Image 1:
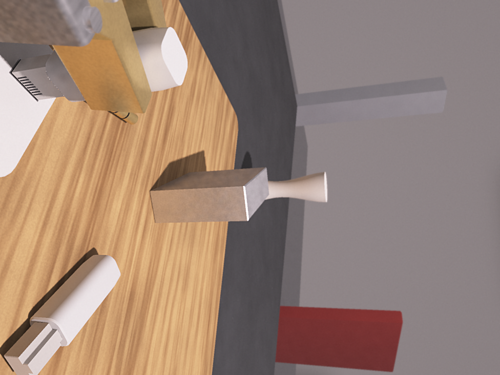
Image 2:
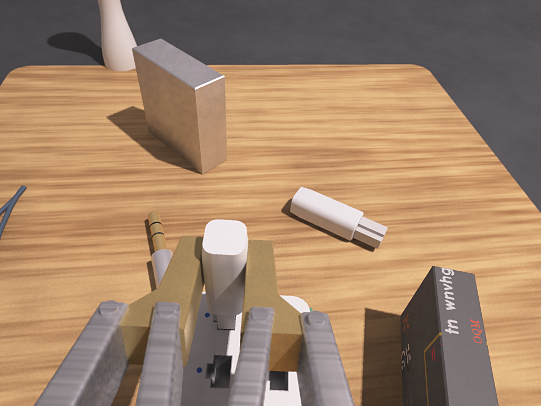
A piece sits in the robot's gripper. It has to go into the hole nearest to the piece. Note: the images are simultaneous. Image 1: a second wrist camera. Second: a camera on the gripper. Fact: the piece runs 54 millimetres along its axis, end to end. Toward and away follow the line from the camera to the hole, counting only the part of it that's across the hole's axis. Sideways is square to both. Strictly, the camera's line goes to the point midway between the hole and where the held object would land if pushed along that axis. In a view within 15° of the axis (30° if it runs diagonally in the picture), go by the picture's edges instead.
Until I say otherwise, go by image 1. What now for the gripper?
It's lined up and straight, so push it straight in.
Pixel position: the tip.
(29, 80)
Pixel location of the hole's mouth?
(28, 80)
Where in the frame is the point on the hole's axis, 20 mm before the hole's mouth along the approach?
(78, 72)
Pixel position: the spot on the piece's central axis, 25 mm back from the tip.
(92, 70)
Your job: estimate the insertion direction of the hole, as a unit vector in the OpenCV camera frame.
[-0.96, 0.05, 0.28]
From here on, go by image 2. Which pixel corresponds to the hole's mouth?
(227, 316)
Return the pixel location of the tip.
(227, 316)
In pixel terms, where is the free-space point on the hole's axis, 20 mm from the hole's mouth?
(226, 291)
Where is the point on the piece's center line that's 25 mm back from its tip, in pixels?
(226, 284)
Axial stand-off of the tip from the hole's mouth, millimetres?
0.2 mm
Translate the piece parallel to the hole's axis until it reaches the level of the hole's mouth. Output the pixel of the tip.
(227, 316)
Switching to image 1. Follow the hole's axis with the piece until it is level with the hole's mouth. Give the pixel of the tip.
(28, 80)
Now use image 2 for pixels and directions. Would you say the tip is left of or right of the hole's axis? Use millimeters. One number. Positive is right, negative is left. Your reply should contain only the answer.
0.0
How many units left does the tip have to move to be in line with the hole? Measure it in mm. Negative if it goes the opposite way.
0.0
